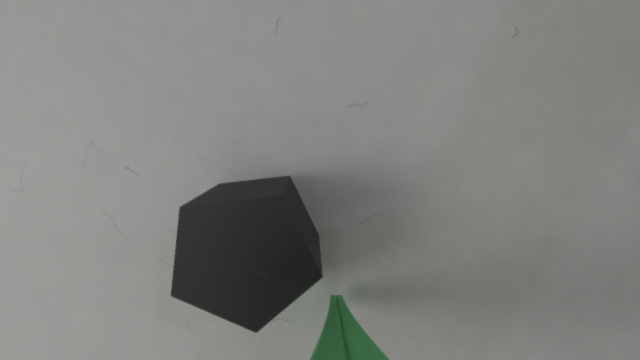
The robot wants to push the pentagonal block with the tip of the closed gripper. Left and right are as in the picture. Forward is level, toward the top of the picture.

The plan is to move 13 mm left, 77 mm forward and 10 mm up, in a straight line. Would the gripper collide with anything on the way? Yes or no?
Yes

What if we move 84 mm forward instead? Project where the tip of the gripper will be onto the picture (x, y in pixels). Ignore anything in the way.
(338, 99)

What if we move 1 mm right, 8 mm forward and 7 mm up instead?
(341, 297)
